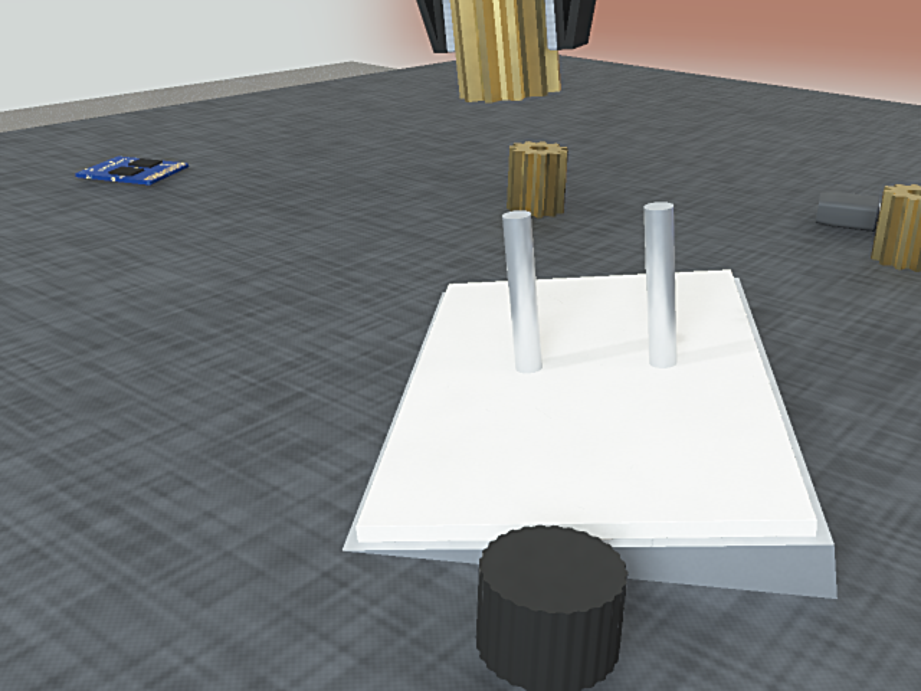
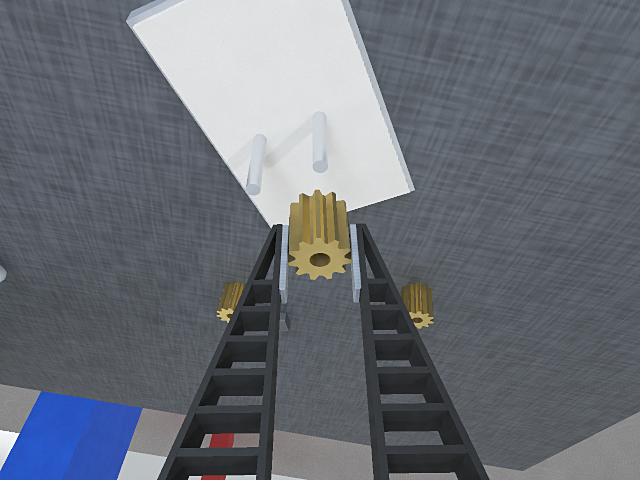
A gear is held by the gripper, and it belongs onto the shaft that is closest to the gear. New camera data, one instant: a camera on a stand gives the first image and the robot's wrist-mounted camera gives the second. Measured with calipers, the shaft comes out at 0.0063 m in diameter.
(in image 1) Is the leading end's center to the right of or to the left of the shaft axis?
Right

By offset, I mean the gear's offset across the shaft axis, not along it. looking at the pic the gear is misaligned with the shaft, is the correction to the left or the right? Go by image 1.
to the left

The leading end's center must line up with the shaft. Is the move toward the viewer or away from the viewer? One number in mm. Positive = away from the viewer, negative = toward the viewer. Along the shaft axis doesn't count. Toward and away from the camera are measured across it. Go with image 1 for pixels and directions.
0.4

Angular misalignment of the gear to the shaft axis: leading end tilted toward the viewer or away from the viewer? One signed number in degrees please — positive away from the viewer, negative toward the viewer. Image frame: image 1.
-1
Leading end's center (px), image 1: (510, 93)
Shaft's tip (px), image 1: (516, 214)
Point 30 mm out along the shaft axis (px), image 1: (505, 75)
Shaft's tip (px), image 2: (320, 166)
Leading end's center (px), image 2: (318, 211)
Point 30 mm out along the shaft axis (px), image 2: (321, 218)
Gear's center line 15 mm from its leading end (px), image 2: (319, 241)
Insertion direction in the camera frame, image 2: [-0.01, -0.72, 0.69]
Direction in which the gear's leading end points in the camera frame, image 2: [-0.03, -0.73, 0.68]
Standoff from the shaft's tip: 26.4 mm
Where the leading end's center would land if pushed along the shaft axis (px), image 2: (317, 166)
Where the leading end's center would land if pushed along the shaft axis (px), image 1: (520, 214)
